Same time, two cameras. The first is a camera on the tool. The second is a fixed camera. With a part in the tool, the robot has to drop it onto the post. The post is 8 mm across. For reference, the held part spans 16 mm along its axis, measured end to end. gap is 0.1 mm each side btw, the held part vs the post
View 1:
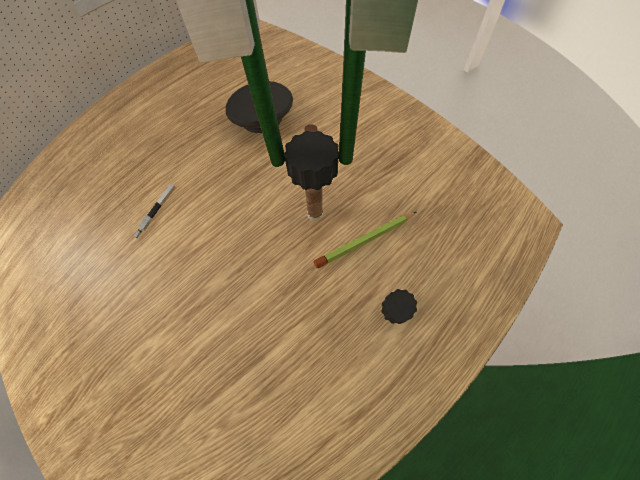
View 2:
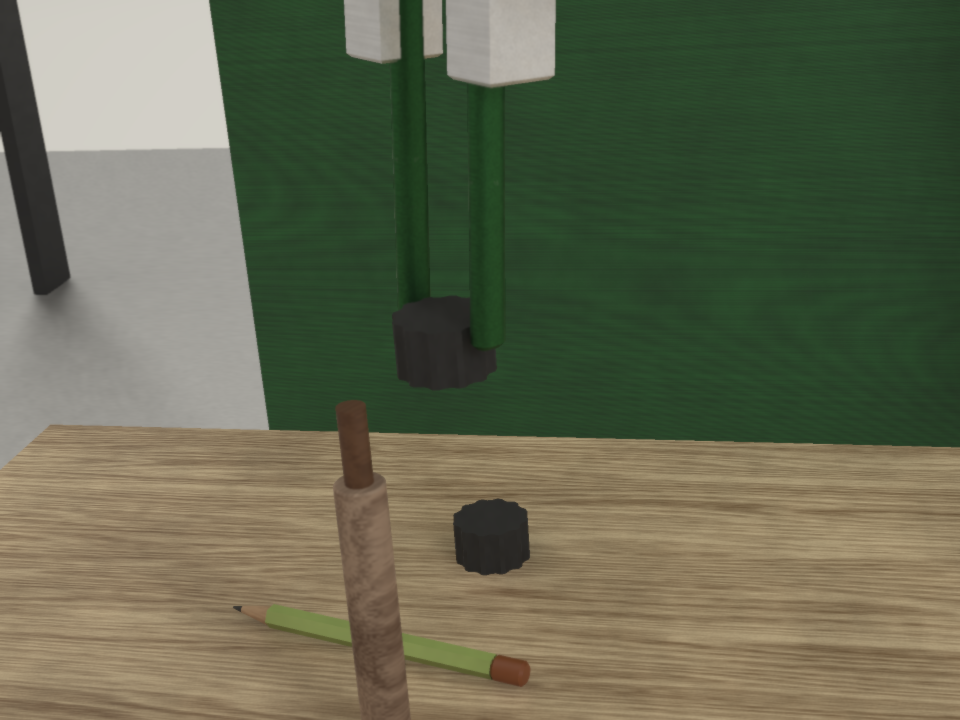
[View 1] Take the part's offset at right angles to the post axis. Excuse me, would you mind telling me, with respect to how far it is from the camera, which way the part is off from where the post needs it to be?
Too near the camera

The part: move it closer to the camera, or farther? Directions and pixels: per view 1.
Farther

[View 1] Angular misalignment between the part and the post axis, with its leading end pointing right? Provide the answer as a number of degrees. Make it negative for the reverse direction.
1
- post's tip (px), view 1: (310, 128)
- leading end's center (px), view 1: (312, 169)
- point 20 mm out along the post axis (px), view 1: (309, 104)
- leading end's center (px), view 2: (446, 368)
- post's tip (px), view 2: (350, 406)
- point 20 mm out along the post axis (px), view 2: (342, 336)
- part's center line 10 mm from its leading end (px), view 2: (444, 335)
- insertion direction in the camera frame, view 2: [0.07, 0.92, 0.38]
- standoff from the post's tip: 0.4 mm
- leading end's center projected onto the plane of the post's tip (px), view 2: (446, 370)
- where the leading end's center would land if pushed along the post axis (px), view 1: (312, 169)

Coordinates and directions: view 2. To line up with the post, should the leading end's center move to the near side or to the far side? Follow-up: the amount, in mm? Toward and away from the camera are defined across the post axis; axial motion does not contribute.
18.2 mm to the near side

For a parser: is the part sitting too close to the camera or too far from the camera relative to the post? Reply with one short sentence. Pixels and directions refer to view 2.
It is too far from the camera.
